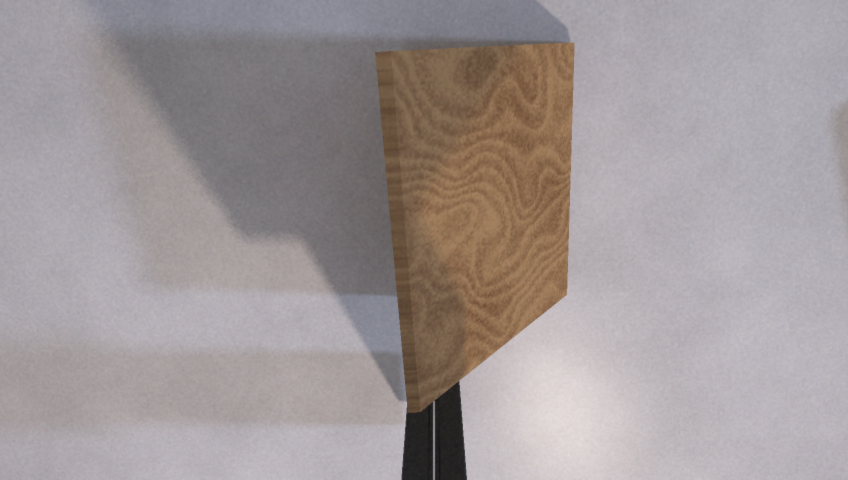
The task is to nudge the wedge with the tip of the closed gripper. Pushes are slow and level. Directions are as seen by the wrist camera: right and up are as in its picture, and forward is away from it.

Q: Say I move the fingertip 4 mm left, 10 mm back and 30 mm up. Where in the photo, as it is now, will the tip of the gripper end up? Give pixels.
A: (416, 293)

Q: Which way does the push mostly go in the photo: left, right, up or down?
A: up

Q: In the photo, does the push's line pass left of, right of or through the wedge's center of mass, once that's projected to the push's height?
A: Left of it

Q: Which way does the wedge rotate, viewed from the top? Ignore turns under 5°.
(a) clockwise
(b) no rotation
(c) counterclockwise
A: a

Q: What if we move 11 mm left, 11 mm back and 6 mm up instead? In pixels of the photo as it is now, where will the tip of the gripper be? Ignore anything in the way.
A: (384, 403)
